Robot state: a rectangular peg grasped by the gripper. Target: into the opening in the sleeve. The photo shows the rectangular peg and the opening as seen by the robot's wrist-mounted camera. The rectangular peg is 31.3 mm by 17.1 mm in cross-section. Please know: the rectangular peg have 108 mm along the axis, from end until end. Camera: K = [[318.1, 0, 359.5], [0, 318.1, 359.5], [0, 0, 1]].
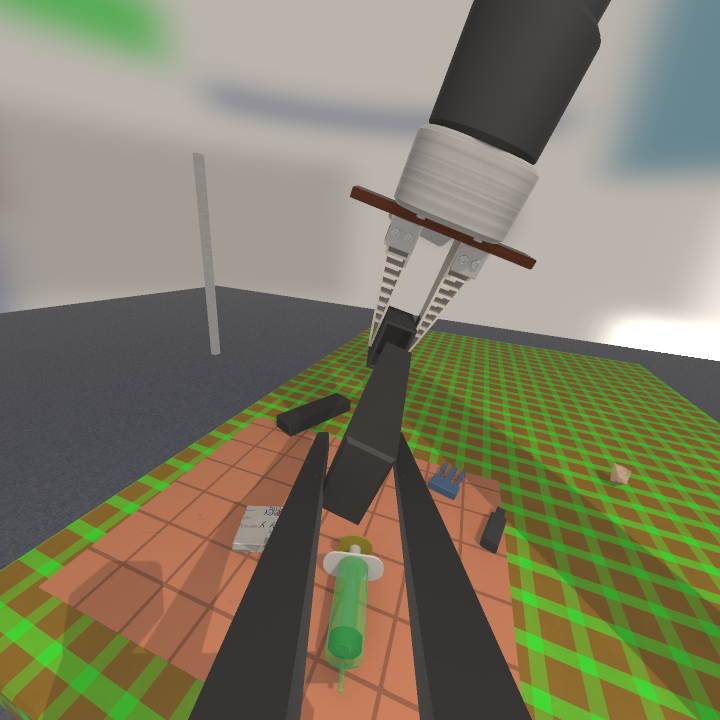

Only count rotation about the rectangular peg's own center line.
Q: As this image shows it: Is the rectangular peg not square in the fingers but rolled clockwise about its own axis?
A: Yes

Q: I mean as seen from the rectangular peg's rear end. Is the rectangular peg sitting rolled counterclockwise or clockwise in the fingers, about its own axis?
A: Clockwise

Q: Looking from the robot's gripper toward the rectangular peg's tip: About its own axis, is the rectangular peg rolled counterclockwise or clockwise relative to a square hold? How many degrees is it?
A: 23° clockwise
